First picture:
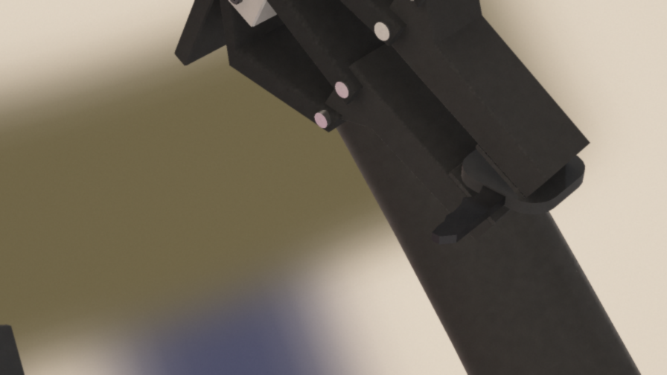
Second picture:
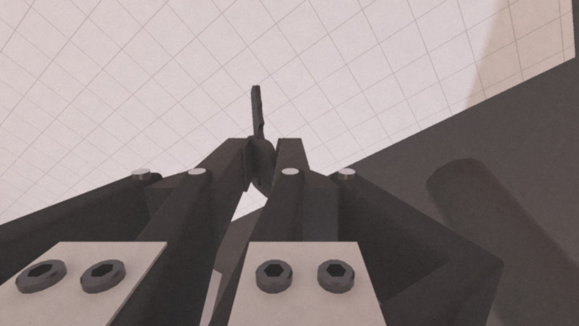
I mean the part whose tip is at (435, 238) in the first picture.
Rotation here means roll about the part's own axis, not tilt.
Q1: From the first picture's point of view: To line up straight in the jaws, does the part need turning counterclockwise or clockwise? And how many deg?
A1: Clockwise, 31.9 degrees
